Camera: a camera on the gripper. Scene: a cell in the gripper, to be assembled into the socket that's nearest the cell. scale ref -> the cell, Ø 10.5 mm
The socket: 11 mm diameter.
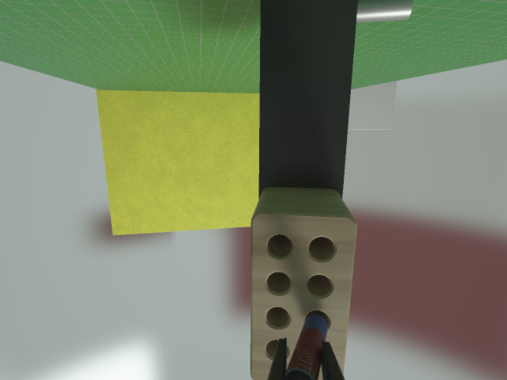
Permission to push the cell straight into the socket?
Not yet. Swing the cell's back end 9.9° to the right and 15.8° further from the camera, pivoting on its tip. Shift the cell 0.6 mm to the right and 0.6 mm nearer to the camera. Then slide it straight in.
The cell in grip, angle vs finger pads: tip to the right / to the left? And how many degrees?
11.8° right
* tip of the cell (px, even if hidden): [316, 325]
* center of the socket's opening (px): [317, 321]
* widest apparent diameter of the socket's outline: 24 px
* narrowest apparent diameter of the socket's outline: 20 px
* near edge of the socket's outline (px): [315, 311]
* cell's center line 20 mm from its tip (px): [310, 347]
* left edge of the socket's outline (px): [305, 322]
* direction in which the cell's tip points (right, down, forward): [0.33, 0.02, 0.94]
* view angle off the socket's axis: 38.3°
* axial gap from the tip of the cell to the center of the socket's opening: 1.7 mm
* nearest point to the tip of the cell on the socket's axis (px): [317, 324]
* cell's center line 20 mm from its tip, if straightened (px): [320, 360]
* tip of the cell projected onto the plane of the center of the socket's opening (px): [316, 322]
